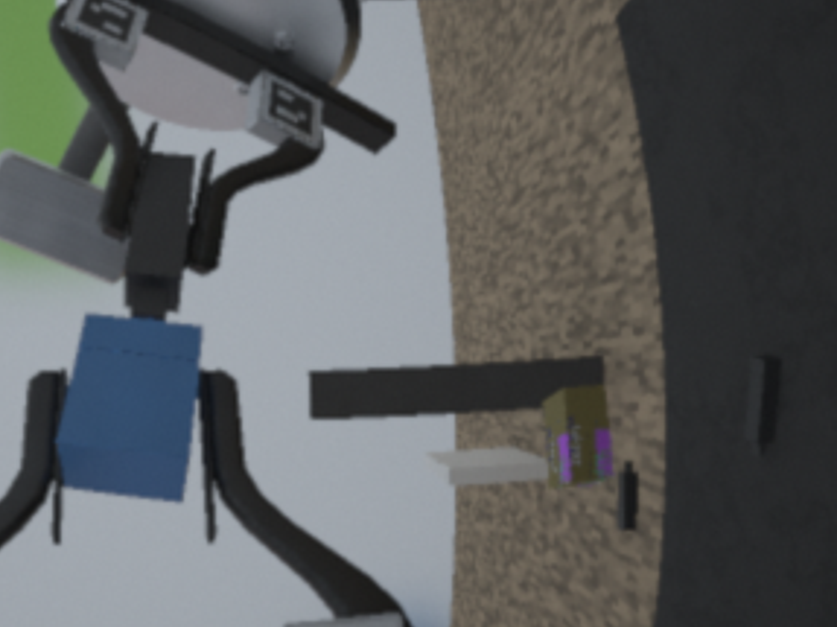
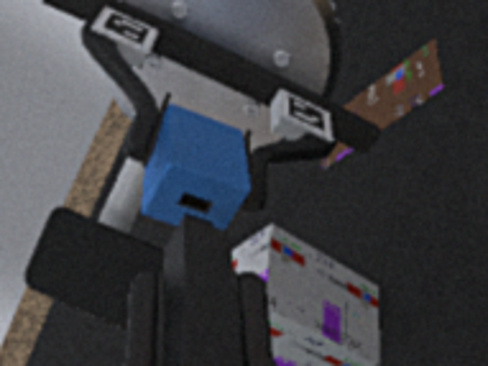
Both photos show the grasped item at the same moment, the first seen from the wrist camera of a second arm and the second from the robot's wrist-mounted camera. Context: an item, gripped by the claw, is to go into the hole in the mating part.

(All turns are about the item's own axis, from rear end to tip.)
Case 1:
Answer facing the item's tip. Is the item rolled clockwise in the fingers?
No
